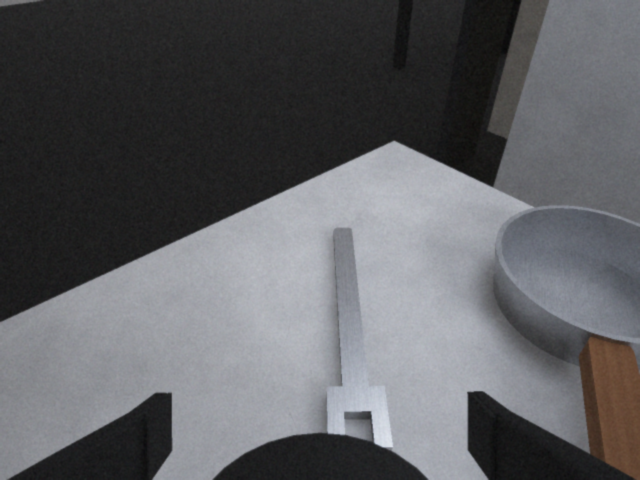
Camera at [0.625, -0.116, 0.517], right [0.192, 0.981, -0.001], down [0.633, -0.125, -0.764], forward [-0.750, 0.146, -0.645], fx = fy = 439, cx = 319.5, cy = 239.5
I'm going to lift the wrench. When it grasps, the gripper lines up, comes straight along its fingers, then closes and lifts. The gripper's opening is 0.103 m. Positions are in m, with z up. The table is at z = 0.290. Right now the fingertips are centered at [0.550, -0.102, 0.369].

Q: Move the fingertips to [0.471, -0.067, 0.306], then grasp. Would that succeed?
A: No

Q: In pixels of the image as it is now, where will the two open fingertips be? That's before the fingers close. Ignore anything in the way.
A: [264, 337] and [439, 337]

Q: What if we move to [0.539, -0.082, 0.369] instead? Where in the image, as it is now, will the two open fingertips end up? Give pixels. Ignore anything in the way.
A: [228, 386] and [503, 385]

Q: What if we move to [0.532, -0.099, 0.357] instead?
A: [188, 392] and [446, 391]

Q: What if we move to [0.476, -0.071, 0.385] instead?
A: [241, 241] and [464, 241]

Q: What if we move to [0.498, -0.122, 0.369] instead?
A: [132, 316] and [370, 315]

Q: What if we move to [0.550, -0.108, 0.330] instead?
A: [177, 472] and [431, 471]

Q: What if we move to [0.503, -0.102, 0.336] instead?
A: [193, 364] and [409, 363]

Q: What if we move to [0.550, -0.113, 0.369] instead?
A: [137, 427] and [435, 426]
